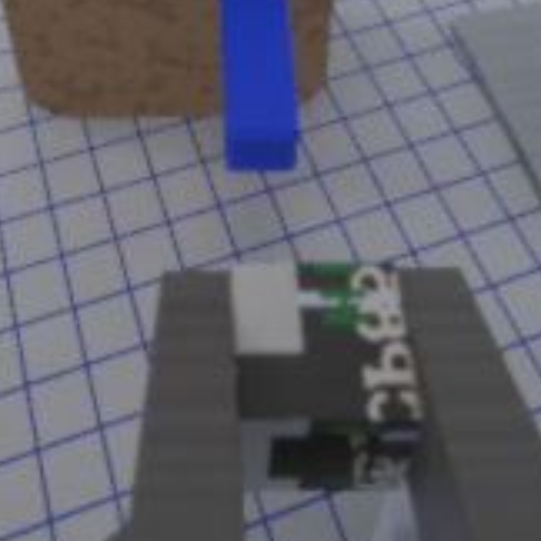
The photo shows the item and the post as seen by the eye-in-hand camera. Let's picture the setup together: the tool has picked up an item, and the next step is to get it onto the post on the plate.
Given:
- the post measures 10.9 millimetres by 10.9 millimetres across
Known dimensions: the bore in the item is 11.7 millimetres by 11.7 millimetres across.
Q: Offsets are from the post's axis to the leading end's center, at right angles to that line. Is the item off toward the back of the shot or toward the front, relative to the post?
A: Toward the front
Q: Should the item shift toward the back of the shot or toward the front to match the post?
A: Toward the back
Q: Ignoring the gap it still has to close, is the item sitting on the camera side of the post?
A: Yes
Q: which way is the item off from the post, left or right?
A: right
